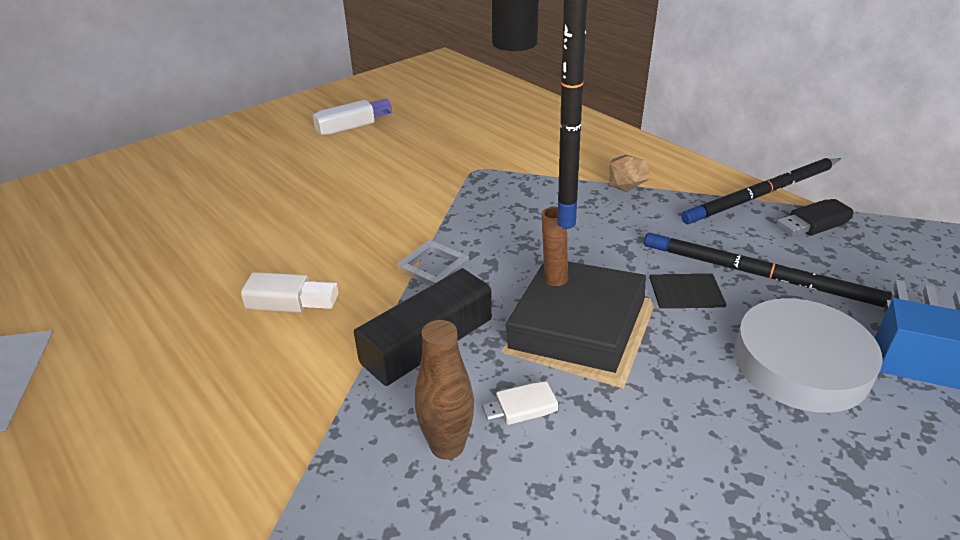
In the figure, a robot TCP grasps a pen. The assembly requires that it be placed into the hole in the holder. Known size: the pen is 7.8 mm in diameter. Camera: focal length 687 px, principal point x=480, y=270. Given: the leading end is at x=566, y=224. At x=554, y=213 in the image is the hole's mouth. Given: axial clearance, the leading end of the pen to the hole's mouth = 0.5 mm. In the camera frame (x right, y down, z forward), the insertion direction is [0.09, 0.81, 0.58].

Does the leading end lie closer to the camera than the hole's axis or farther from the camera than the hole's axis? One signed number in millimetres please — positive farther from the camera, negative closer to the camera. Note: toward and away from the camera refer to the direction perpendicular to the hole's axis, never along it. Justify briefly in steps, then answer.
Leading end at x=566, y=224, hole at x=554, y=213
Gap along the axis ≈ 0.5 mm
Pushed straight in, it lands at x=566, y=225
Its miss has a component of 13.1 px closer to the camera
Scale that way ≈ 1.23 px/mm
Offset = 13.1 / 1.23 = 10.7 mm
Answer: -10.7

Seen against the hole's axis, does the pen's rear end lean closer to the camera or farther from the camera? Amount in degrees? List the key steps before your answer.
Leading end at x=566, y=224
50 mm back along its center line: x=570, y=119
If it were straight, that would be at x=564, y=114
The difference has a component of 4.9 px closer to the camera
At about 1.08 px/mm, that's 4.9 / 1.08 = 4.5 mm
Its rear end leans asin(4.5 / 50) = 5° that way, so its leading end points farther from the camera
Answer: closer, 5°

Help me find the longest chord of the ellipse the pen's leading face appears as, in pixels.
14 px

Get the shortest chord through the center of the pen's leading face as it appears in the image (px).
8 px

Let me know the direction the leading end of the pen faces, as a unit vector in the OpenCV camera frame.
[0.05, 0.75, 0.66]
